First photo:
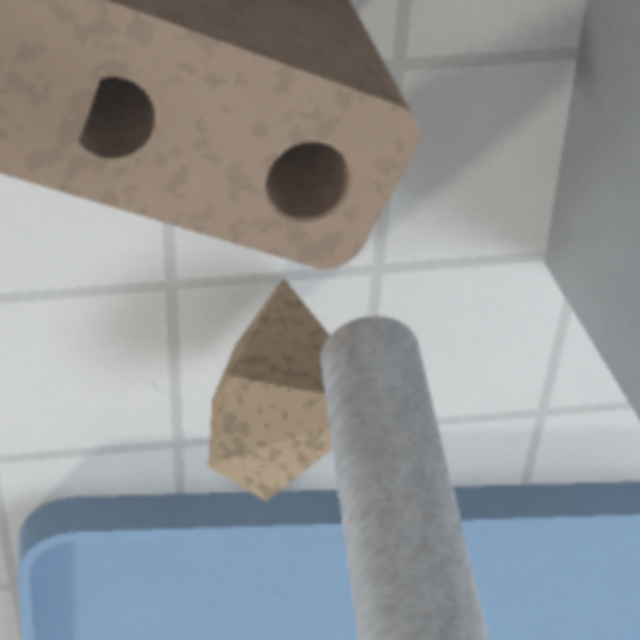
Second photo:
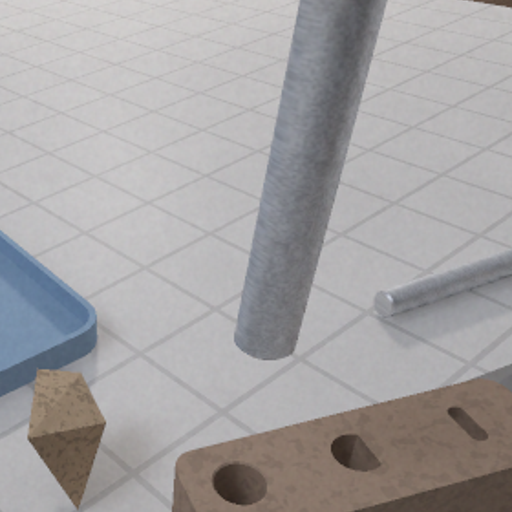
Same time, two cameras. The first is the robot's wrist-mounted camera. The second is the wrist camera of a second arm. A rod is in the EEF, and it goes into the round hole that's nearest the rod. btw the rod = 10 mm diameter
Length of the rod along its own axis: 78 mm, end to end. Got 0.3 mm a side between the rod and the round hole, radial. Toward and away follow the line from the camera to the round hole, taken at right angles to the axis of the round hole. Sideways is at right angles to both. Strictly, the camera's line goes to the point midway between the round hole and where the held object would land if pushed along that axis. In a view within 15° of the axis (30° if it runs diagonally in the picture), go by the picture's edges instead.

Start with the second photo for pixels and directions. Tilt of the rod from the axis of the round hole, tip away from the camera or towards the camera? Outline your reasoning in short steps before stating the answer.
If it were straight, the rod would be seen about 51° from end-on
It's seen about 56° from end-on
Its tail end leans 56 - 51 = 5° away from the camera, so its tip points towards the camera
=> towards

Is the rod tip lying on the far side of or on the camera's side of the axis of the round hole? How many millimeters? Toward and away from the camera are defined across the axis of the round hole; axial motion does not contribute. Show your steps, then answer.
The second photo: tip at (263, 344), round hole at (240, 482)
The first photo: tip at (369, 352), round hole at (308, 182)
Let g be the gap along the axis, d the offset away from the second photo's camera, and s the offset to the right in the second photo
s ≈ 0.0 mm
In the second photo it looks 23.2 mm out along the axis: 0.64 g + 0.77 d = 23.2
In the first photo it looks -0.1 mm across the axis (right is positive): -0.97 d - 0.24 s = -0.1
Solving: g = 36.1 mm, d = 0.1 mm
=> far side, 0.1 mm

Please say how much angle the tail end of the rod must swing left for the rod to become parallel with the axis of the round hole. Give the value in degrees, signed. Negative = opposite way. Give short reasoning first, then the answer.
Tip at (263, 344)
30 mm back along its center line: (303, 171)
If it were straight, that would be at (291, 178)
The difference has a component of 10.7 px right
At about 7.5 px/mm, that's 10.7 / 7.5 = 1.4 mm
Its tail end leans asin(1.4 / 30) = 3° that way, so its tip points left
=> 3
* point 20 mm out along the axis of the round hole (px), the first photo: (339, 268)
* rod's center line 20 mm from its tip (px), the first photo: (394, 486)
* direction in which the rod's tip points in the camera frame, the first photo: [0.00, -0.69, 0.72]
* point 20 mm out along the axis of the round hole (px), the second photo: (252, 412)
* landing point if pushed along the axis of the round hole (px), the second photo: (240, 482)
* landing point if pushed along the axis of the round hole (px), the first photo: (307, 182)
